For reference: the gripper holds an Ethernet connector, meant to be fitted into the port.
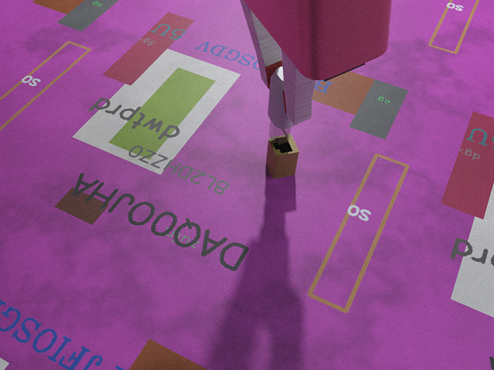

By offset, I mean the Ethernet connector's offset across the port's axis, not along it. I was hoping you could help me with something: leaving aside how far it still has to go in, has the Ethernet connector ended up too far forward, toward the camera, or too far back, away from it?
back

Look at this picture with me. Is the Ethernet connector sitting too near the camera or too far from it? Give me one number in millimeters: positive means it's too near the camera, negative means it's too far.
-3 mm

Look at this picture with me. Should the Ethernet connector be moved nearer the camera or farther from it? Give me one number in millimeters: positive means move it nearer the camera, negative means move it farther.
+3 mm

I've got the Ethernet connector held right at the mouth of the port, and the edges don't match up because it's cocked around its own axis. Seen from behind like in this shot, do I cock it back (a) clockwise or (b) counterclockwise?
a

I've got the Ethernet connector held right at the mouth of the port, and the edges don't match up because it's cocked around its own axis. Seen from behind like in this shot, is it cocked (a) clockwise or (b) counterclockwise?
b

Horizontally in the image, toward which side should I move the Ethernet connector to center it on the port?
The right.
